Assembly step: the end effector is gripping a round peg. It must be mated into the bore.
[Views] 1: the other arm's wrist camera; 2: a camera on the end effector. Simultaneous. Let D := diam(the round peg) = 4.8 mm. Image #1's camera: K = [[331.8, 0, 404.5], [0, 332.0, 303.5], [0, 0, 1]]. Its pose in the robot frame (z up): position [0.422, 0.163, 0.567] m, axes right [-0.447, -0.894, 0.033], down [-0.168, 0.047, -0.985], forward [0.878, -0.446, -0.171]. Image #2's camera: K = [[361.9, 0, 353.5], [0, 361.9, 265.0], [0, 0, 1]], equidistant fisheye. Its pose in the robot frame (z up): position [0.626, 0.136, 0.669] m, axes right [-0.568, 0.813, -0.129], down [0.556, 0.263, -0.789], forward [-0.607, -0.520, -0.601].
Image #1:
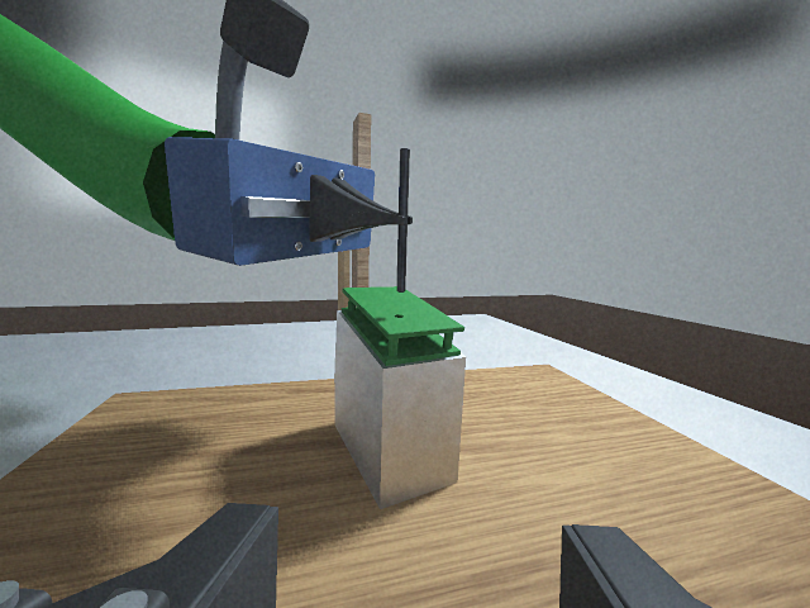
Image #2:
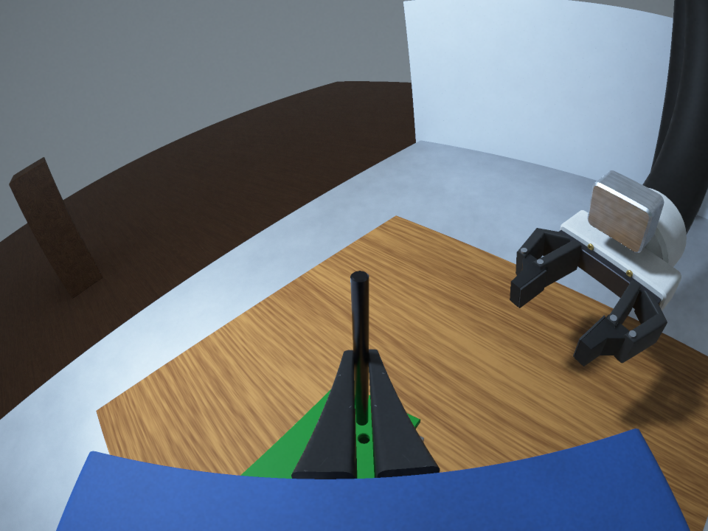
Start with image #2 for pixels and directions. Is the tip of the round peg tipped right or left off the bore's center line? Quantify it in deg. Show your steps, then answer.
Tip at (362, 420)
50 mm back along its center line: (360, 329)
If it were straight, that would be at (357, 321)
The difference has a component of 2.7 px right
At about 3.46 px/mm, that's 2.7 / 3.46 = 0.8 mm
Its back end leans asin(0.8 / 50) = 1° that way, so its tip points left
Answer: left, 1 degree

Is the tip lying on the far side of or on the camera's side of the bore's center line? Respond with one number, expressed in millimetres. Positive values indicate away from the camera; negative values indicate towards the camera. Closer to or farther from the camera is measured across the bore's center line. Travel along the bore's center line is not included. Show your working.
Image #2: tip at (362, 420), bore at (364, 438)
Image #1: tip at (400, 291), bore at (398, 315)
Let g be the gap along the axis, d the offset away from image #2's camera, and s the offset to the right in image #2
s ≈ -0.5 mm
In image #2 it looks 6.9 mm out along the axis: 0.54 g + 0.84 d = 6.9
In image #1 it looks 12.9 mm out along the axis: 0.94 g - 0.15 d - 0.3 s = 12.9
Solving: g = 13.5 mm, d = -0.5 mm
Answer: -0.5
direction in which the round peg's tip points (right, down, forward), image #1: [-0.03, 0.96, 0.29]
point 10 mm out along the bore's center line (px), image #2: (363, 425)
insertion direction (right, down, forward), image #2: [0.04, 0.86, 0.50]
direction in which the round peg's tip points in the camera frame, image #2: [0.02, 0.83, 0.56]
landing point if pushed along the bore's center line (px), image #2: (362, 439)
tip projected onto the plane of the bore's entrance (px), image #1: (398, 315)
